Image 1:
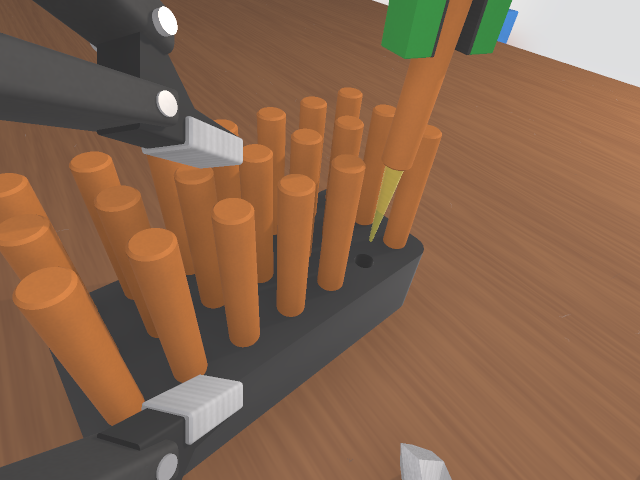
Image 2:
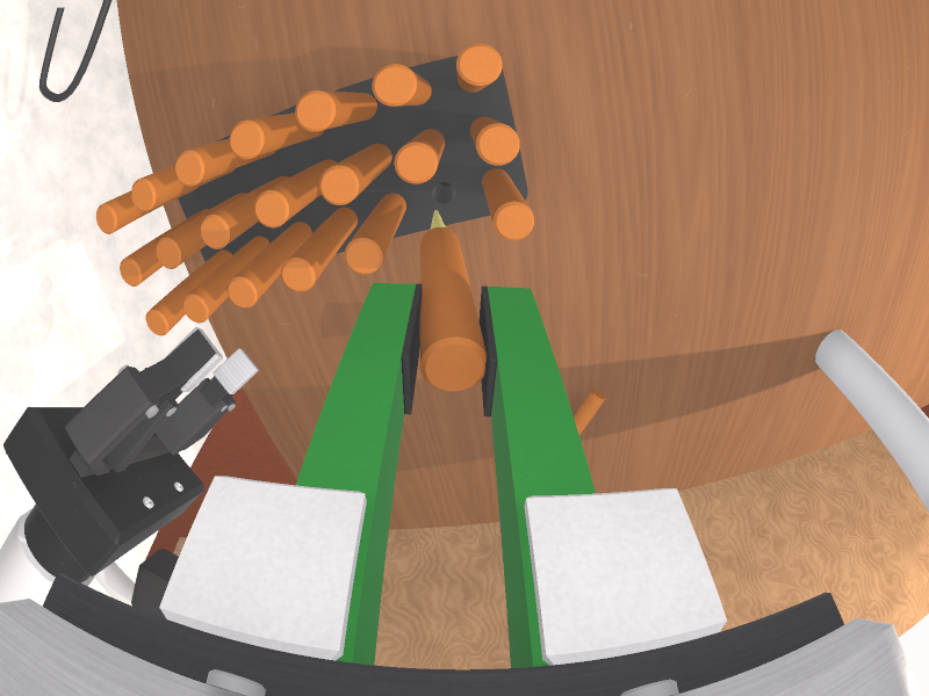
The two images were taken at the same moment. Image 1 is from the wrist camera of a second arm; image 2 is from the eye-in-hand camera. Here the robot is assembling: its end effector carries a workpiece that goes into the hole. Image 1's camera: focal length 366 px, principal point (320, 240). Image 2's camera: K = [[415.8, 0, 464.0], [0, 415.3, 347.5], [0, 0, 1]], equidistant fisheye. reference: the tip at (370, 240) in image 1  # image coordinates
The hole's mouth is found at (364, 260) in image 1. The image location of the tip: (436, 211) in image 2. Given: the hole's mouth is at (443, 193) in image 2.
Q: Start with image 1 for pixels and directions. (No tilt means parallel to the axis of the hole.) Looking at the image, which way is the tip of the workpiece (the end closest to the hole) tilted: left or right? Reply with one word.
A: left
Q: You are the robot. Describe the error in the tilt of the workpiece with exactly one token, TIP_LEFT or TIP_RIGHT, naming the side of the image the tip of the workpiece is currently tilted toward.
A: TIP_LEFT
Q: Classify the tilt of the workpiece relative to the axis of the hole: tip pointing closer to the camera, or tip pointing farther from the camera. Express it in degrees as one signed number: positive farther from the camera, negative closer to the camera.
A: -3
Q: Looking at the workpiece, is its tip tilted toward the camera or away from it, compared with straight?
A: toward
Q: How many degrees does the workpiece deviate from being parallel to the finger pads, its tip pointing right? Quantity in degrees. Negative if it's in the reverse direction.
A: -5
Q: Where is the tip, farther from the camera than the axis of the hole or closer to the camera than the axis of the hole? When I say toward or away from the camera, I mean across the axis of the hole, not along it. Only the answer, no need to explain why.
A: closer
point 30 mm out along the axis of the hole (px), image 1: (373, 219)
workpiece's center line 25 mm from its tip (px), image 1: (383, 201)
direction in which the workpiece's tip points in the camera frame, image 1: [-0.16, 0.75, 0.65]
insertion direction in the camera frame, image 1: [-0.08, 0.73, 0.68]
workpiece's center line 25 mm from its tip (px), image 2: (437, 227)
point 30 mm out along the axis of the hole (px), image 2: (441, 207)
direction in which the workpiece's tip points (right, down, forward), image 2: [-0.09, -0.56, 0.83]
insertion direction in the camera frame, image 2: [-0.01, -0.55, 0.83]
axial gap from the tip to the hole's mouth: 20.2 mm
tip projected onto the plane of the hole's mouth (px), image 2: (438, 201)
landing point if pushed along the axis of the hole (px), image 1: (363, 267)
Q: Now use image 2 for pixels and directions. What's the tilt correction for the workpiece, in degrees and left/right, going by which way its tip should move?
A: 5° right
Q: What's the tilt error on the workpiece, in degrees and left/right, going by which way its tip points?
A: 5° left
